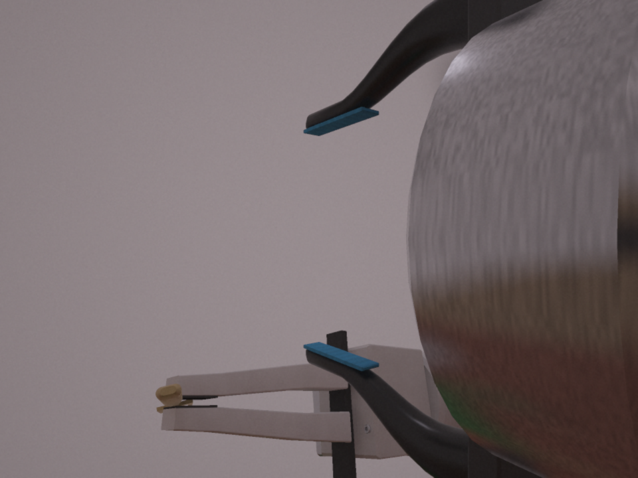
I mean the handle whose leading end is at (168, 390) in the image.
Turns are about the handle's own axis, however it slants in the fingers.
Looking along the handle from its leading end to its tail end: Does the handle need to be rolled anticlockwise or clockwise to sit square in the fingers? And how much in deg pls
clockwise, 12°
